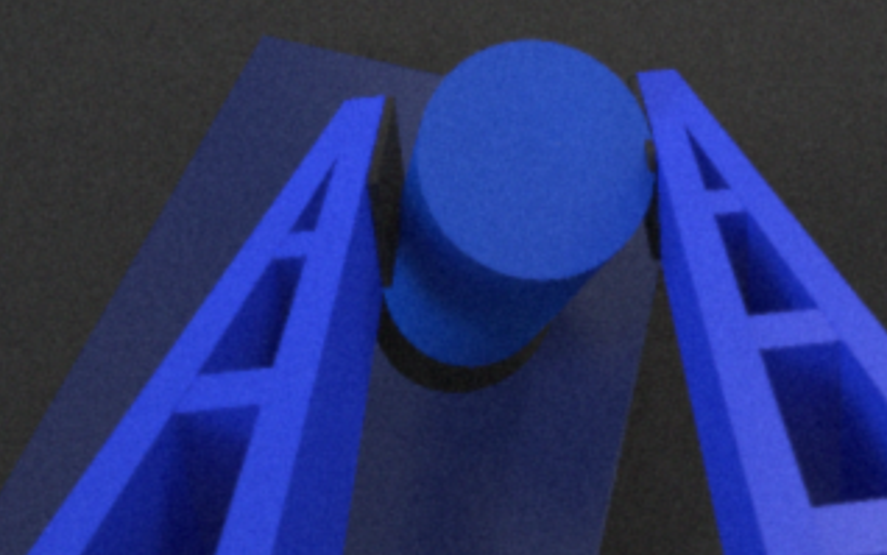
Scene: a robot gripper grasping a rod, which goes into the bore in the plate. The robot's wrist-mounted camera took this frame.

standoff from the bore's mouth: 9 mm

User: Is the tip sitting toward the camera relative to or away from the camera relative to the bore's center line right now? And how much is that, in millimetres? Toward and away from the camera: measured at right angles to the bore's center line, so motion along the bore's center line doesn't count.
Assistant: 1 mm toward

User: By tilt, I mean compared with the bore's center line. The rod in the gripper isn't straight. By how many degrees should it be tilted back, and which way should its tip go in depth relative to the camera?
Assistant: 12.5°, tip toward the camera

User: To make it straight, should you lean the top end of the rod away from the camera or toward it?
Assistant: away
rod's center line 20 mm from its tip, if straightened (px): [456, 201]
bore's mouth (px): [464, 292]

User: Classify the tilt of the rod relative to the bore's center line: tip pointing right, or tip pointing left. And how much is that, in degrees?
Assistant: 10.7° left

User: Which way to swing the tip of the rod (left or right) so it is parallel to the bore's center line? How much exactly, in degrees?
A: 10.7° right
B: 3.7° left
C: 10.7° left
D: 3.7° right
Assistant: A
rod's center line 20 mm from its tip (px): [495, 227]
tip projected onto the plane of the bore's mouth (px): [478, 293]
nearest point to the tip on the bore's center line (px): [457, 267]
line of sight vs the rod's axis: 15.2°
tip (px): [472, 268]
